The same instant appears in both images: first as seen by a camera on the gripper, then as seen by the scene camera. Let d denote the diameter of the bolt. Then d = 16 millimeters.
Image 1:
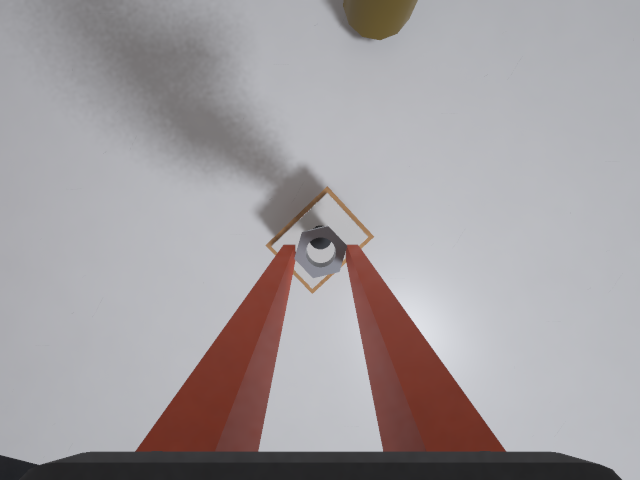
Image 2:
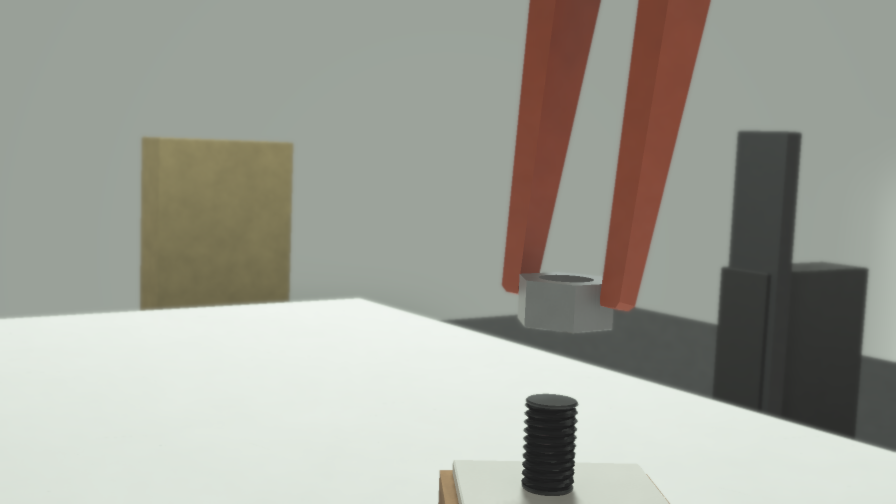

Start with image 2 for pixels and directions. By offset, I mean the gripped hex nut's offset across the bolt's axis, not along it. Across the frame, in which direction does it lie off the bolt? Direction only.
right

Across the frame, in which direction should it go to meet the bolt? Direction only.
left

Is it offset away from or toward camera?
Away
